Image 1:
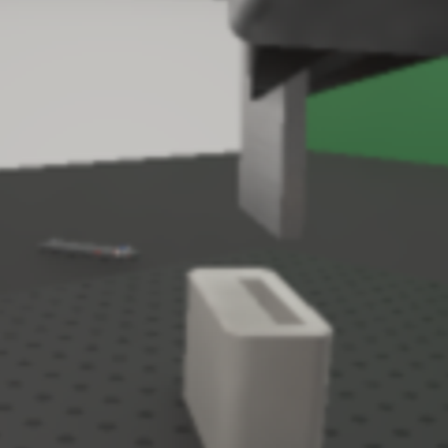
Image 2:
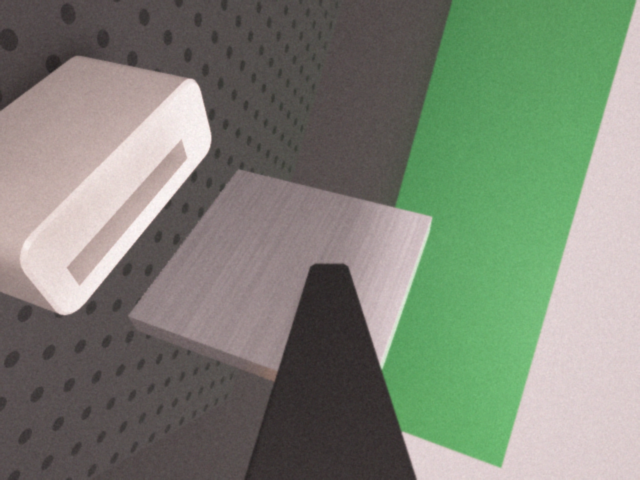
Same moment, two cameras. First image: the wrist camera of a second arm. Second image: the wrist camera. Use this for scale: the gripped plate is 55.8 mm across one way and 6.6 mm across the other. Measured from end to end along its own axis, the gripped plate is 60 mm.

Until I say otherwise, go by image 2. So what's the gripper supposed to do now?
Move the gripped plate 5.3 mm toward the top of the picture and 8.2 mm away from the viewer. Then guide it straight in.
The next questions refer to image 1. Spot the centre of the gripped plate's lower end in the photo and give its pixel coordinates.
[267, 221]
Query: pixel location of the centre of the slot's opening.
[268, 299]
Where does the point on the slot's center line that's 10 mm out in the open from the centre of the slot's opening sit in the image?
[270, 268]
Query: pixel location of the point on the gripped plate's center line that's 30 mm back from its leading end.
[270, 121]
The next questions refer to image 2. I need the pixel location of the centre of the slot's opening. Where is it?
[135, 205]
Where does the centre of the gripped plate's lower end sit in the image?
[192, 241]
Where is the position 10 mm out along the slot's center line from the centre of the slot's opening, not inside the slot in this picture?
[162, 213]
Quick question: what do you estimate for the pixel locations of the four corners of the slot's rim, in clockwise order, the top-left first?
[181, 138], [187, 158], [79, 286], [66, 267]
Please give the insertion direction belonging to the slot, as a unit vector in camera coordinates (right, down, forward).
[-0.93, -0.26, 0.25]
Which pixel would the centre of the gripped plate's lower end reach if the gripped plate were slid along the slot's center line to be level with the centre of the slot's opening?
[113, 217]
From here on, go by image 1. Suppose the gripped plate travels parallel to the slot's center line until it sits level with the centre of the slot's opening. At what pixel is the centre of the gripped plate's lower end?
[263, 306]
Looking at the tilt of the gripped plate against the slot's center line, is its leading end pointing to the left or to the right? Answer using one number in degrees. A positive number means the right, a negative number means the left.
+1.1
